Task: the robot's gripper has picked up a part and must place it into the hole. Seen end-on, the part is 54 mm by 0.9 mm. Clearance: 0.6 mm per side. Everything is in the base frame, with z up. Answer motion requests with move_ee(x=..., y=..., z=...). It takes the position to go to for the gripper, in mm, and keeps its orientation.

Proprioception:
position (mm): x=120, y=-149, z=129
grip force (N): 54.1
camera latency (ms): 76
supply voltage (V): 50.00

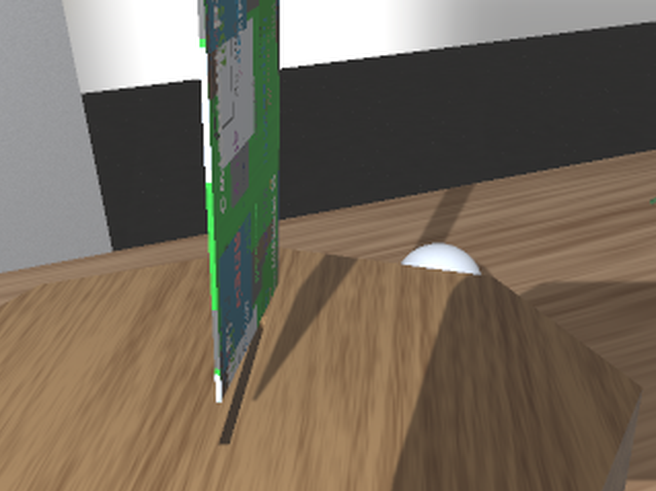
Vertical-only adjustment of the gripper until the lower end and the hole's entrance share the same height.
move_ee(x=120, y=-149, z=120)
